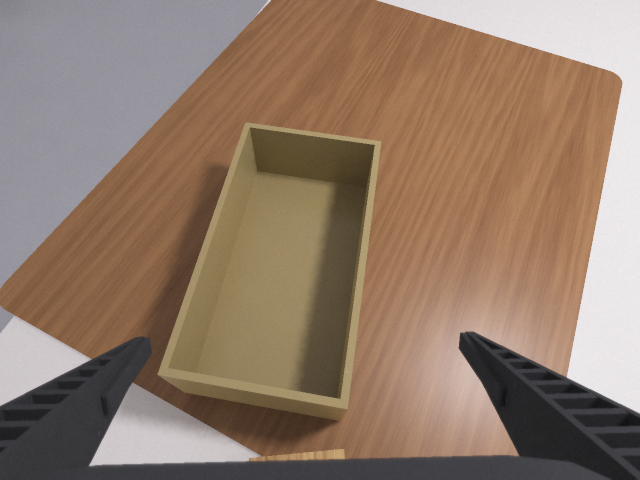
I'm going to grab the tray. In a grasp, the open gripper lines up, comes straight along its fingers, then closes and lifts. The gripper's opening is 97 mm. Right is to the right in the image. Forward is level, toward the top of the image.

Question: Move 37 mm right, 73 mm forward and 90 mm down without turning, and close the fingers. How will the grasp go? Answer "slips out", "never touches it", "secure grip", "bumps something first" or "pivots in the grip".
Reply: secure grip

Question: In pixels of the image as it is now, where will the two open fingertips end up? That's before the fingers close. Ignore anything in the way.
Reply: (289, 262) and (452, 261)

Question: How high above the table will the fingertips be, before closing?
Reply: 40 mm

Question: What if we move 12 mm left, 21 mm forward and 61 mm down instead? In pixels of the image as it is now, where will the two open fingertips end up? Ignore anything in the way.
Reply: (177, 335) and (385, 332)
